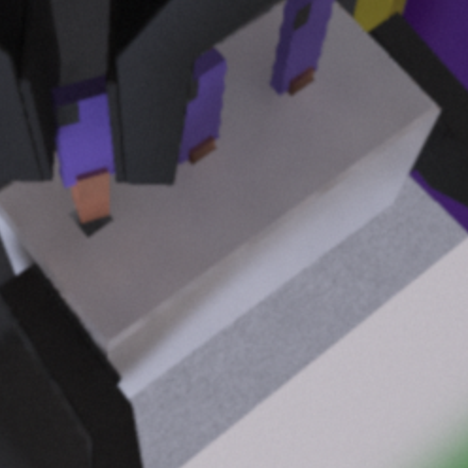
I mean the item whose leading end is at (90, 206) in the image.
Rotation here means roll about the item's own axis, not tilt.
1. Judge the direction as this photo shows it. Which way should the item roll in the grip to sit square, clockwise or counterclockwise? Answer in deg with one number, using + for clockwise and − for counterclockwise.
+20.7
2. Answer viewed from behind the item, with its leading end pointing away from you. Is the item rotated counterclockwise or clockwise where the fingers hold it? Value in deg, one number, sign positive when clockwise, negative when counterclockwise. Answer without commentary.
-20.7
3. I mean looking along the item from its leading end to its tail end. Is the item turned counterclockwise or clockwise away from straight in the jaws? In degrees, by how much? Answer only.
clockwise, 20.7°
